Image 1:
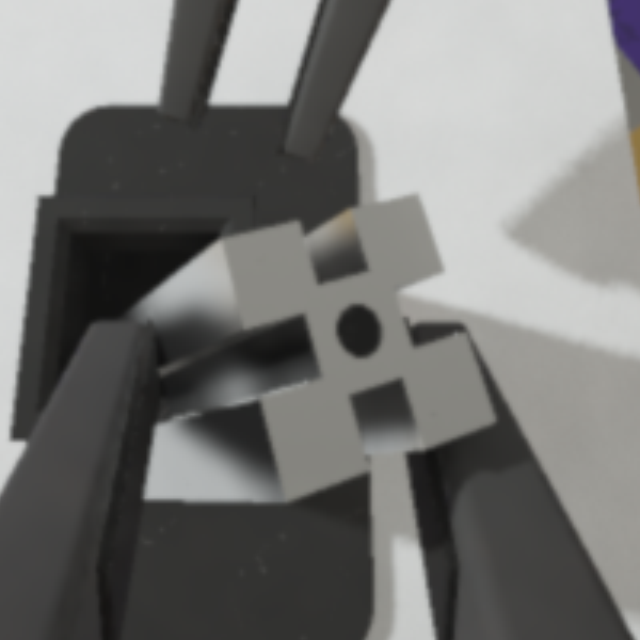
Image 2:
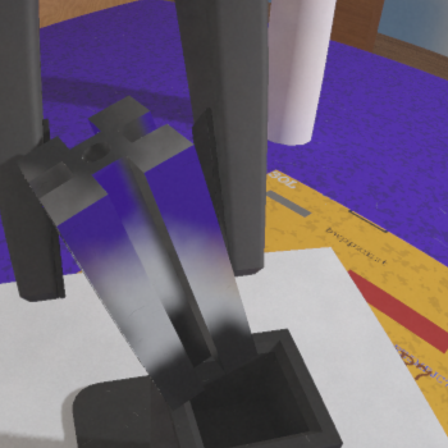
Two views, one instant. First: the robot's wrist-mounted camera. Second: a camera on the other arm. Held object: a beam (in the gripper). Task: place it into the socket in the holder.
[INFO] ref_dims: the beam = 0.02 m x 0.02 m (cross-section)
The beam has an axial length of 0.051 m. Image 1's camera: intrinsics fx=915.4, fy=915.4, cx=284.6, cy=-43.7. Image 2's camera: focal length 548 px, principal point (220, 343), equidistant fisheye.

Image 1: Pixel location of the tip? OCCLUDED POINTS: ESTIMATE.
(199, 387)
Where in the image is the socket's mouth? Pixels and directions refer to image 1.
(138, 310)
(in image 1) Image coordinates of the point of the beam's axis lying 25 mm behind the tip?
(261, 365)
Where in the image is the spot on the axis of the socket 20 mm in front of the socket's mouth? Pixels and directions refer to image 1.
(115, 293)
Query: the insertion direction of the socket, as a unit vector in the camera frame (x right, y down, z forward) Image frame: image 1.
[-0.01, 0.45, 0.90]
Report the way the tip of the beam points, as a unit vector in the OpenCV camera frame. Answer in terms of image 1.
[-0.34, 0.47, 0.81]
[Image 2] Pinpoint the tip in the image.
(190, 348)
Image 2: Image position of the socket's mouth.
(243, 393)
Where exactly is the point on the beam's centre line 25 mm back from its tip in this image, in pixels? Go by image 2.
(152, 270)
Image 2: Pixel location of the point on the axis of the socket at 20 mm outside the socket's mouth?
(258, 324)
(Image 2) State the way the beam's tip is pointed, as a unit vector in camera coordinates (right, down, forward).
[0.21, 0.54, 0.82]
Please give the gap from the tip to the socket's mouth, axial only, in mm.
4.7
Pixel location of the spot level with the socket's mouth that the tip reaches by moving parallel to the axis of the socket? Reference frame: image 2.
(188, 363)
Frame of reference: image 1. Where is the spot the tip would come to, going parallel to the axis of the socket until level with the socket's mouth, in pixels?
(201, 387)
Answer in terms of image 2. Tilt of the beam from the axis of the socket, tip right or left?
Right
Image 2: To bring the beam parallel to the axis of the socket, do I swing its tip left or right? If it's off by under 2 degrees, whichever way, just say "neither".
Left
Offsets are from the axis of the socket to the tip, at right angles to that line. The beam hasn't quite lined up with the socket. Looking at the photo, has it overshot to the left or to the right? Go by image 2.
It has overshot to the left.
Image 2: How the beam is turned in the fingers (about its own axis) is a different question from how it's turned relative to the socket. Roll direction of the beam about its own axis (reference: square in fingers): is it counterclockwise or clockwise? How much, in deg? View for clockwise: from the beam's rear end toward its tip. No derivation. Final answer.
17 degrees counterclockwise
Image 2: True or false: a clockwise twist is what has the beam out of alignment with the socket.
False
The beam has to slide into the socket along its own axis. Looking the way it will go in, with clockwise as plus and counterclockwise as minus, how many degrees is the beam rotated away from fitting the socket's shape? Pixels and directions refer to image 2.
-16°
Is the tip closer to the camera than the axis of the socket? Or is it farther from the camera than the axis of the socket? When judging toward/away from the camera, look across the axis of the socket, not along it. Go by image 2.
Farther
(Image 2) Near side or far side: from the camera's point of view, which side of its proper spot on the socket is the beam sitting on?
Far side
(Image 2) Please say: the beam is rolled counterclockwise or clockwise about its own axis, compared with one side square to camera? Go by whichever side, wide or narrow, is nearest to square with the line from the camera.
Counterclockwise
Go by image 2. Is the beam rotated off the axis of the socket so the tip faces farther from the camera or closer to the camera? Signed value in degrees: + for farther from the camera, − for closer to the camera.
11
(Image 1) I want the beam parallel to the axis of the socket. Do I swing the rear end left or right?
Left
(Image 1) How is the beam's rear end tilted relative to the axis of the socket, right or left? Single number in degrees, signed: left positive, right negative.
-20
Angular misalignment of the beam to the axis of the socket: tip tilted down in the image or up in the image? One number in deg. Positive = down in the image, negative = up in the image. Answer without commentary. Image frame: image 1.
4
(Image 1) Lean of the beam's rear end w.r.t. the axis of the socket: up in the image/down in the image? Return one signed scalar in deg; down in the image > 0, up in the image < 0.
-4
